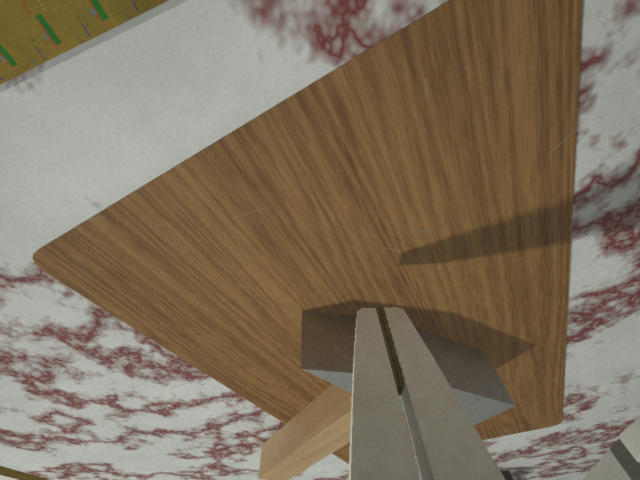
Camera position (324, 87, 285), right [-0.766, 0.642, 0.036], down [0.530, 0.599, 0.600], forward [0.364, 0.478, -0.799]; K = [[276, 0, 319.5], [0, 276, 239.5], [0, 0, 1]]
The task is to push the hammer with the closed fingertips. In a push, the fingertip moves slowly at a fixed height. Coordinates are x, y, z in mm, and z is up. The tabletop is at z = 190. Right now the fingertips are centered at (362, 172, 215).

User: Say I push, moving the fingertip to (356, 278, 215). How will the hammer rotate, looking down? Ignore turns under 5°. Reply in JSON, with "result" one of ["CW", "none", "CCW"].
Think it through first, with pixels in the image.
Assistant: The push goes from (378, 312) to (486, 394).
In the image, it goes mostly right.
The center of mass is at (406, 377). Projected to the push's height, it's at (411, 393).
The push's line passes above the center of mass.
Pushing right, above the center of mass, turns it clockwise.
Answer: {"result": "CW"}
